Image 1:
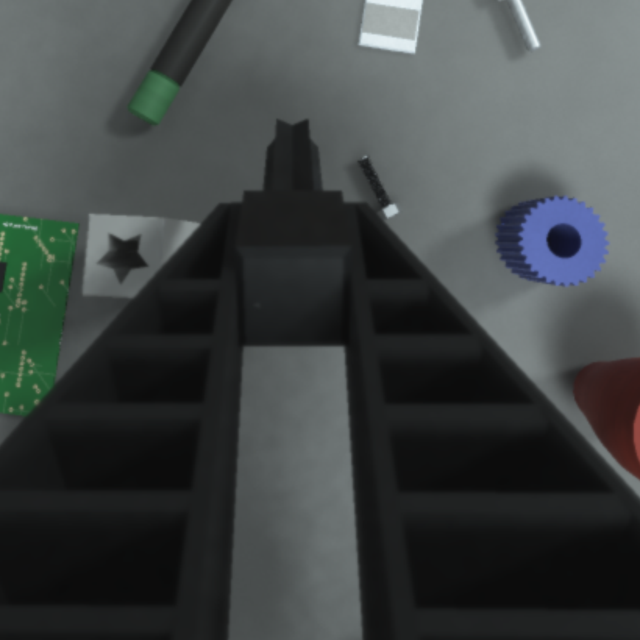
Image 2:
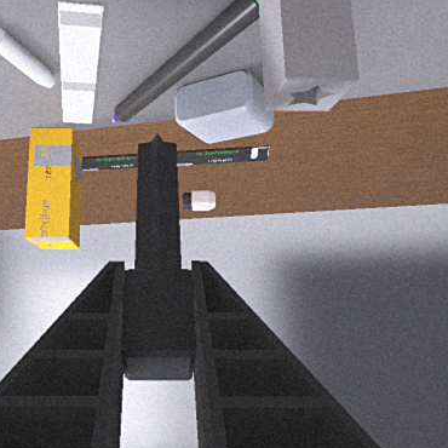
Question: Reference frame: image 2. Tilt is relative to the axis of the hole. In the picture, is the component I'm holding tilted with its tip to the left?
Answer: Yes
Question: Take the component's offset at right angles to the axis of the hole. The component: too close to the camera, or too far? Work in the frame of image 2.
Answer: Too far
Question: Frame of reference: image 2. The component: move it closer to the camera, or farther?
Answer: Closer
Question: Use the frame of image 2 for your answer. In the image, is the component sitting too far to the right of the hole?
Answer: No
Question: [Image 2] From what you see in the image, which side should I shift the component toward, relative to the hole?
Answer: The right
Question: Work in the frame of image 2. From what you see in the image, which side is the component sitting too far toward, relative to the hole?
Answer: The left
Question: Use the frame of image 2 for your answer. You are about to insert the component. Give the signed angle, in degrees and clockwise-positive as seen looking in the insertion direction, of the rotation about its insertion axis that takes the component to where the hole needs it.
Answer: +3°
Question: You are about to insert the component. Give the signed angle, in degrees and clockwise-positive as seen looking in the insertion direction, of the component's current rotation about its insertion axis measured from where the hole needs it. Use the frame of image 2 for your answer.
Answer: -3°
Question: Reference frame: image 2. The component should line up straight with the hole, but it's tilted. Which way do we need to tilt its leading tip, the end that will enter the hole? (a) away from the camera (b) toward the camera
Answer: b
